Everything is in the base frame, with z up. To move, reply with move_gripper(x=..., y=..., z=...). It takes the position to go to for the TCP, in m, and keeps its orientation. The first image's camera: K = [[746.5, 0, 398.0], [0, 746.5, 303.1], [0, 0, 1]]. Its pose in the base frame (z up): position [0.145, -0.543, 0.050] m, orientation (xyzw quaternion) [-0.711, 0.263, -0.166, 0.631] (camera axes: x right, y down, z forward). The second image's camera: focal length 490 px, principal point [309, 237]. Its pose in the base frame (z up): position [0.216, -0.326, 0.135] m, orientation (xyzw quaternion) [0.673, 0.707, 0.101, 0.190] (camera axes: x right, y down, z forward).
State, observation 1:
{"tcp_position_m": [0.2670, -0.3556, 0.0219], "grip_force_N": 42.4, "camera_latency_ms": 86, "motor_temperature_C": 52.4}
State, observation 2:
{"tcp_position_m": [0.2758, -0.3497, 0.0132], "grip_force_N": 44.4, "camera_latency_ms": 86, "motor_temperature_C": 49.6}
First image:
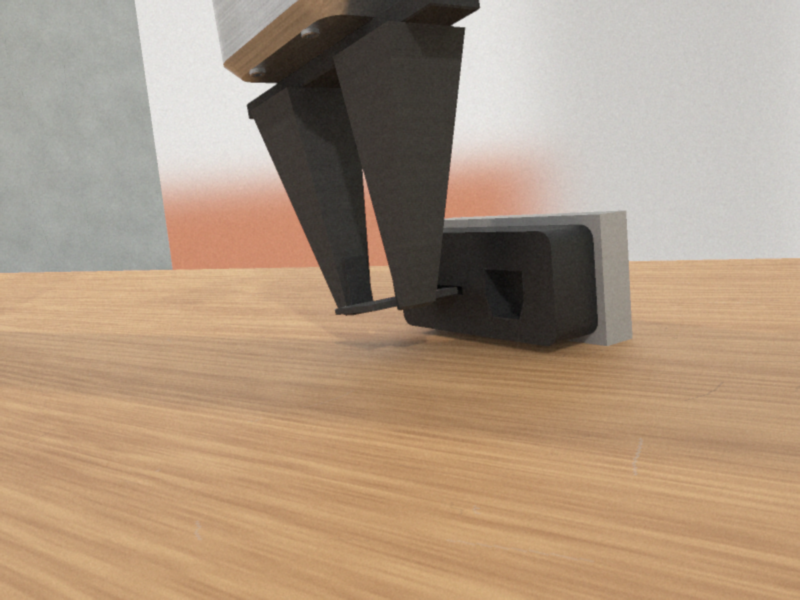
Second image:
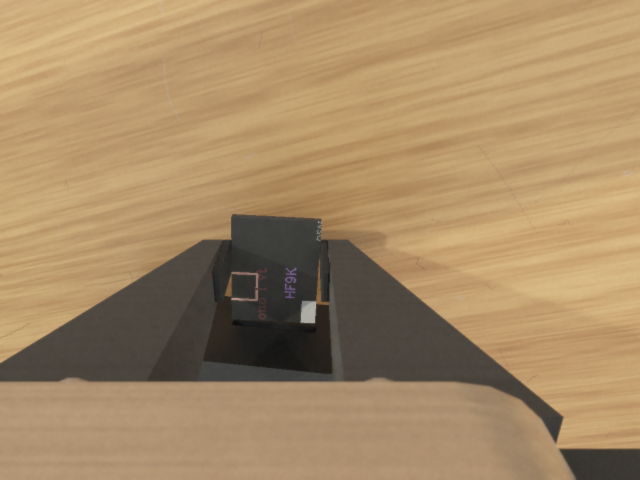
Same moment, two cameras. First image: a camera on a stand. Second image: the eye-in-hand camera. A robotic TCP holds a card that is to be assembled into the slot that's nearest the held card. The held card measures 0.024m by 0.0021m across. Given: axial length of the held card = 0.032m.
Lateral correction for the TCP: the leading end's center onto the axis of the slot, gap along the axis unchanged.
move_gripper(x=0.2758, y=-0.3494, z=0.0143)
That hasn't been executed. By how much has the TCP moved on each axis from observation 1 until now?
[0.0088, 0.0059, -0.0087]
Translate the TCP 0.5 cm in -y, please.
move_gripper(x=0.2758, y=-0.3547, z=0.0132)
